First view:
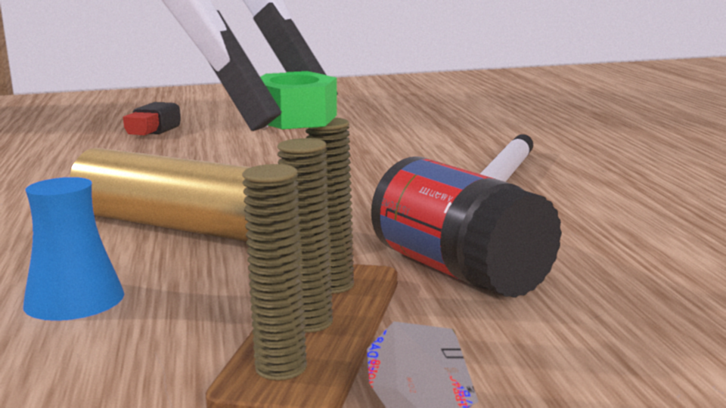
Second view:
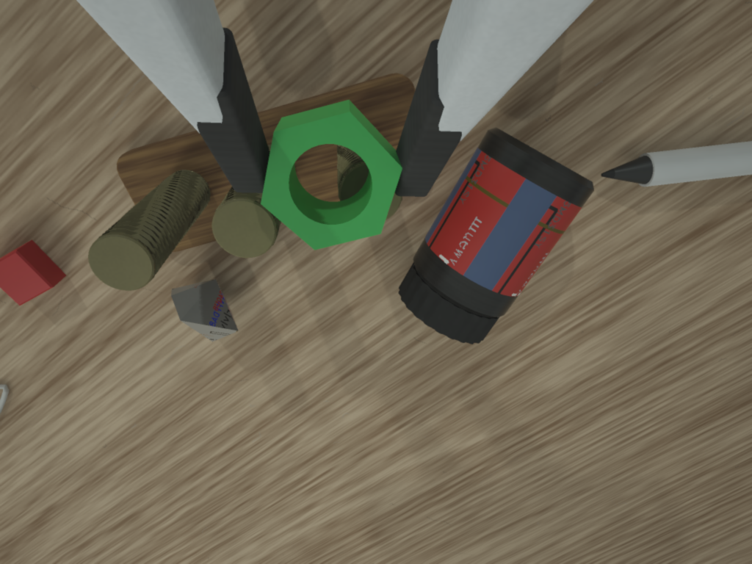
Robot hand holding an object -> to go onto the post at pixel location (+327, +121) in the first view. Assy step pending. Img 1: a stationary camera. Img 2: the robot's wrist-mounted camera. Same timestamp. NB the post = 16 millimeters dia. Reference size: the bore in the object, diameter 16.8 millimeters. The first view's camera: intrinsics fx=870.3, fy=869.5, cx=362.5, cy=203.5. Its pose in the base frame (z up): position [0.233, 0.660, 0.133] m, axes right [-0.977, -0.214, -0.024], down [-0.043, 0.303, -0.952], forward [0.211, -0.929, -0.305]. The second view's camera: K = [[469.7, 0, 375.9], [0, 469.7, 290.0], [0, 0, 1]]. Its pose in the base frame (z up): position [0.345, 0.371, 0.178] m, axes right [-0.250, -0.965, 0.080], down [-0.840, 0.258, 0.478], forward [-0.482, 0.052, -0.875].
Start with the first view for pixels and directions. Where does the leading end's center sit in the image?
(295, 118)

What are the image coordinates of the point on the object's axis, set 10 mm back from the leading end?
(294, 90)

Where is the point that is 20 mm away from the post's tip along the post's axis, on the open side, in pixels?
(325, 64)

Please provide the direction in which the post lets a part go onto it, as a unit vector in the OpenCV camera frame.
[0.02, 0.95, 0.31]

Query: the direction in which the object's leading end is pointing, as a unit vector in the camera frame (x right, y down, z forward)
[-0.01, 0.94, 0.34]

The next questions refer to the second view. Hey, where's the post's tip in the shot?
(371, 194)

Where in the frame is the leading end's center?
(332, 166)

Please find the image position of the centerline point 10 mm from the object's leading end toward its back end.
(331, 180)

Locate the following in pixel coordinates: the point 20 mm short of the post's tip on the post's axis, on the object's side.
(378, 224)

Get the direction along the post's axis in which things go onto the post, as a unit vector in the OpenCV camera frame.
[-0.08, -0.48, 0.87]

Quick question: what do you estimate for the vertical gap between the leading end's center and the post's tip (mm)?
2.2

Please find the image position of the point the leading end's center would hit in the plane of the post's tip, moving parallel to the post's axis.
(332, 164)

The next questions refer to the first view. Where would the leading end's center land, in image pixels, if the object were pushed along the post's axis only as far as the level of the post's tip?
(295, 125)

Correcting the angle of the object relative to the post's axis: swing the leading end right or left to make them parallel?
right

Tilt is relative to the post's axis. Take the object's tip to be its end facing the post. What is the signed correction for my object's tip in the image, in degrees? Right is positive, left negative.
2°

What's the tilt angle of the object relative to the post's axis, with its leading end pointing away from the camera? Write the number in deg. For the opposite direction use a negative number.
2

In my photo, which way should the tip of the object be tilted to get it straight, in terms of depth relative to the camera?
Toward the camera

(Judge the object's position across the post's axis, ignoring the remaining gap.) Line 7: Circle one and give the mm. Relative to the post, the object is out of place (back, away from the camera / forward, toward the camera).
Forward, toward the camera, 3.9 mm

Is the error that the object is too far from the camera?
No

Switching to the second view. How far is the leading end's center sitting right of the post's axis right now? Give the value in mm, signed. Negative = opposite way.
-8.1

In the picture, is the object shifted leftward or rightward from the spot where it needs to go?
It's shifted leftward.
